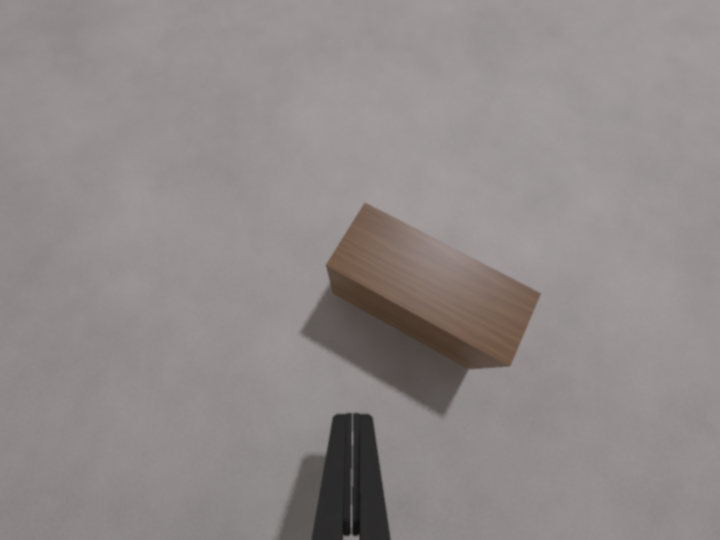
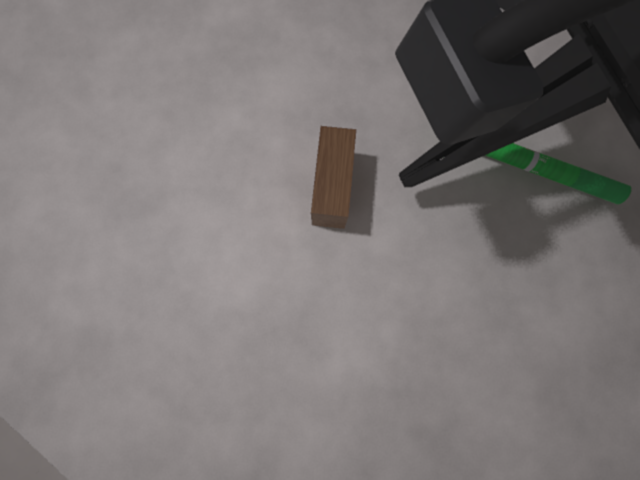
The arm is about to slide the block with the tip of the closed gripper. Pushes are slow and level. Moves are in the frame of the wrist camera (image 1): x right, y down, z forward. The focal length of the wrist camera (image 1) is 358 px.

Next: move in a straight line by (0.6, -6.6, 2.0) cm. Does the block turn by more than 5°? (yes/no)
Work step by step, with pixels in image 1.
The push goes from (352, 421) to (371, 211).
In image 1, it goes mostly up.
The center of mass is at (421, 293). Projected to the push's height, it's at (429, 283).
The push's line passes left of the center of mass.
Pushing up, left of the center of mass, turns it clockwise.
Answer: yes
